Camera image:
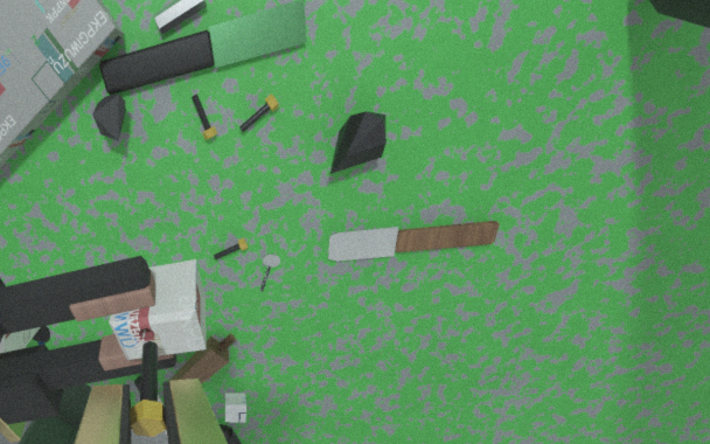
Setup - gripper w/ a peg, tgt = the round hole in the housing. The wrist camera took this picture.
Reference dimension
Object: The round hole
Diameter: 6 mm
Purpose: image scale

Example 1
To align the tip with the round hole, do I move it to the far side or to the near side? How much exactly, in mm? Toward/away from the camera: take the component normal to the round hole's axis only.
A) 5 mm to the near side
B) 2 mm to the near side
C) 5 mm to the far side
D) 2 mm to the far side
D
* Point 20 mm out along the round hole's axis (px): [140, 376]
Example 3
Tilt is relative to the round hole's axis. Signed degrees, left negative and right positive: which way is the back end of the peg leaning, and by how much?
+4°
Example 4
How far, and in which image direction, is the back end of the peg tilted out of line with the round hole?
4° to the right
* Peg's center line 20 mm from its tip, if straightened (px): [144, 392]
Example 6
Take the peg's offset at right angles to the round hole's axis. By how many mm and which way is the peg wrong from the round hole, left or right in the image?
2 mm right
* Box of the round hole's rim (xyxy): [138, 328, 154, 340]
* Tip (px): [150, 346]
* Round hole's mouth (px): [146, 334]
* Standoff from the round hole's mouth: 7 mm
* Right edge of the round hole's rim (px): [154, 335]
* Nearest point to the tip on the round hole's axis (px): [144, 348]
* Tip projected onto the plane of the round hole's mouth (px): [152, 331]
